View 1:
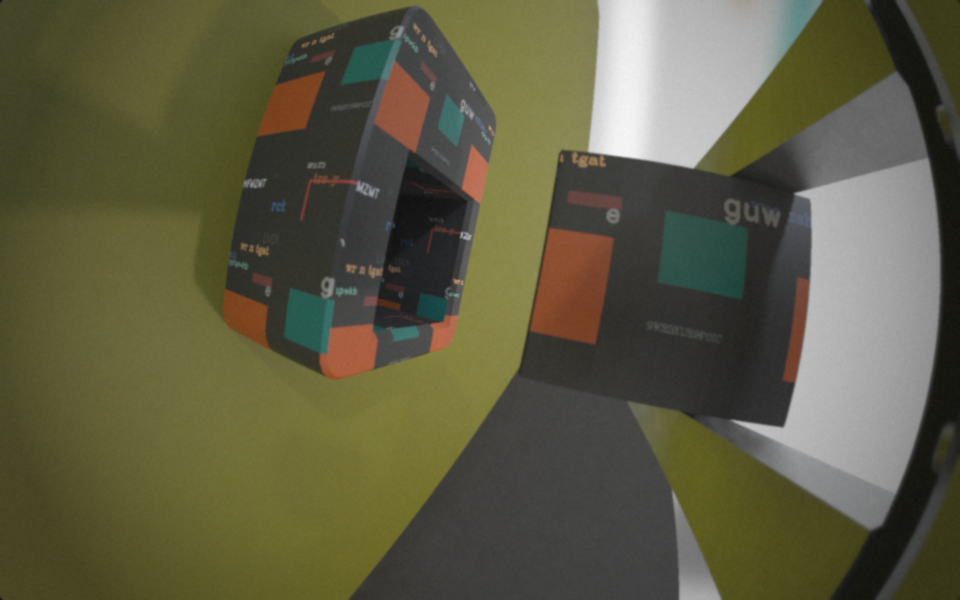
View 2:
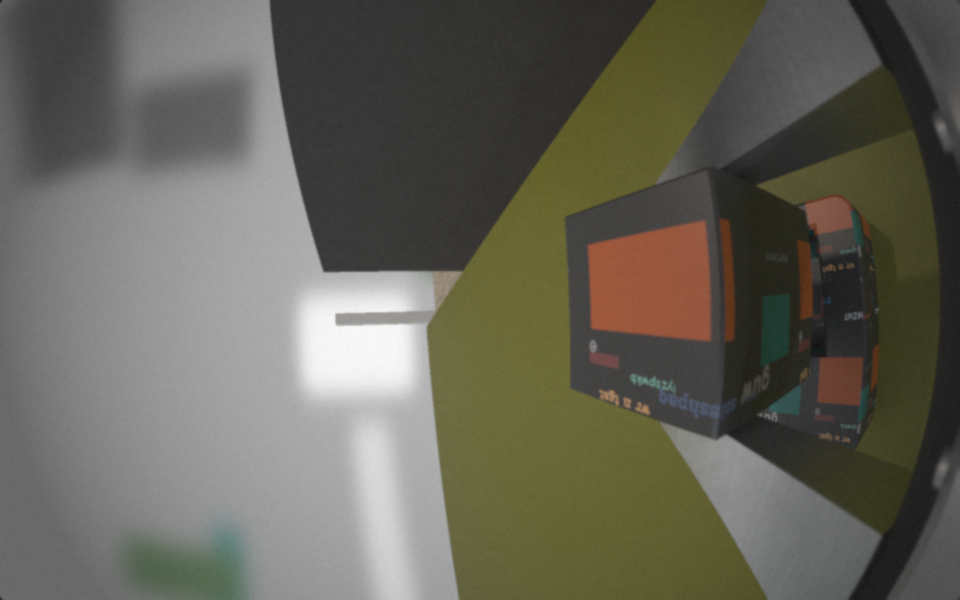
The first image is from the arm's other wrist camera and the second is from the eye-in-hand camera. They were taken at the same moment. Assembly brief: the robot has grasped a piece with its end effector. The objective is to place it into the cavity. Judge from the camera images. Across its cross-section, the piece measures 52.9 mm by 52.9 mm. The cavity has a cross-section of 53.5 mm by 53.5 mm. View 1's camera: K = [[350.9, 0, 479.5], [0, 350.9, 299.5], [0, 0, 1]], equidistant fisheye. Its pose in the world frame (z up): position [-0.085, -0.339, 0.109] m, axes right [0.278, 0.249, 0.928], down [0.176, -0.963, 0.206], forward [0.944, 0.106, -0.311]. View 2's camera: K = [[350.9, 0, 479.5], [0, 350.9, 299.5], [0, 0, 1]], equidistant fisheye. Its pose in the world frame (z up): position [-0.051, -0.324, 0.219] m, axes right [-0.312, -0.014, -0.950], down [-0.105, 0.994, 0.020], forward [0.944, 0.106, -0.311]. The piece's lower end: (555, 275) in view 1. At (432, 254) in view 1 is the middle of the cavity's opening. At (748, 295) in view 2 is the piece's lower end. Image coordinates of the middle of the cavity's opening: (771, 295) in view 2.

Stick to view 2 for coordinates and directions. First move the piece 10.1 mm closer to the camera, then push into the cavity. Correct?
No. That move goes the wrong way. Roll the piece 4 deg counterclockwise, as seen from its tail end. Shift the piece 10.1 mm farther from the camera. Then push it straight in.
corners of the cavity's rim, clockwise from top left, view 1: (411, 156), (472, 201), (448, 323), (375, 333)
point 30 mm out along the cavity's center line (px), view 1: (512, 269)
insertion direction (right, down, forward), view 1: [-0.93, -0.21, 0.31]
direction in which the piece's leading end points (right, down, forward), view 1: [-0.92, -0.18, 0.34]
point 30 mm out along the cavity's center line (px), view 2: (744, 296)
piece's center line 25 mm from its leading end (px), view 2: (714, 298)
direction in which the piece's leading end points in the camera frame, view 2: [0.94, -0.04, 0.34]
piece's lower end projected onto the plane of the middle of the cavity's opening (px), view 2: (789, 294)
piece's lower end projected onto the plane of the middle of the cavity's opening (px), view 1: (418, 249)

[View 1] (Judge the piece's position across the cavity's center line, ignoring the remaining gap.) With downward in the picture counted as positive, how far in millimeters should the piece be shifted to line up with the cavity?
+0.8 mm

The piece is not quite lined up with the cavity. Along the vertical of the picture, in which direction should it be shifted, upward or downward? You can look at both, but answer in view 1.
Downward
